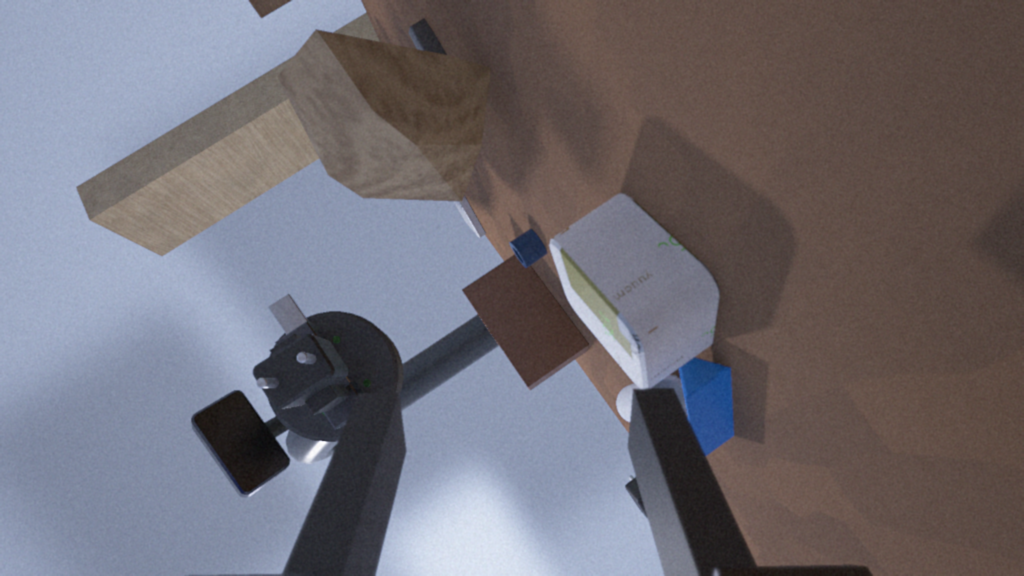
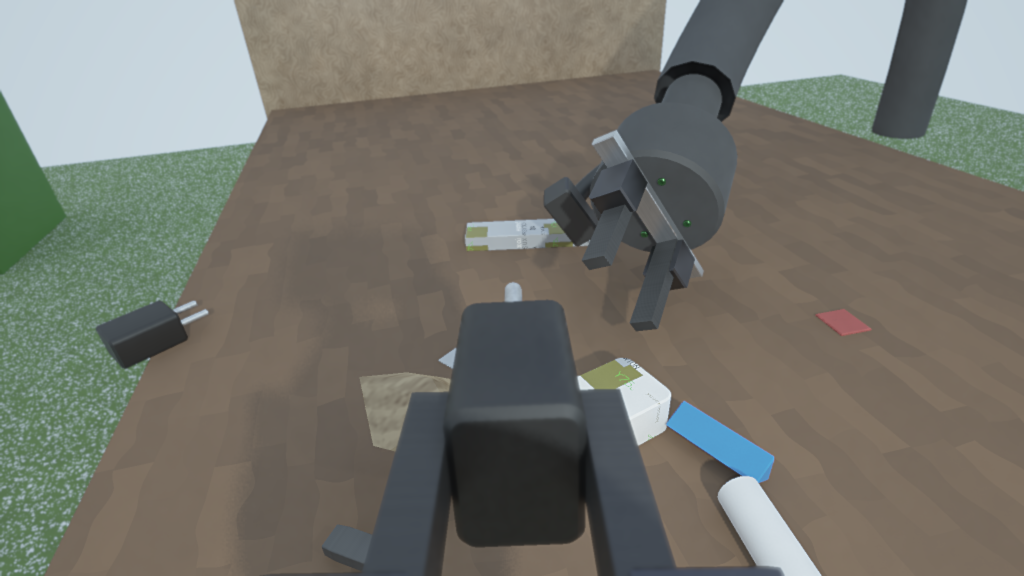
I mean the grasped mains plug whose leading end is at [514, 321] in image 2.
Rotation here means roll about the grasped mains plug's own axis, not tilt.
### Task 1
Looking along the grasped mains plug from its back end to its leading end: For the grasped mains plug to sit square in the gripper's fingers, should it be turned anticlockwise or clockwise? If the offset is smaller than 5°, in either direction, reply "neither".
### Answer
neither

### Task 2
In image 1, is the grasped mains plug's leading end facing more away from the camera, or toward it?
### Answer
Toward
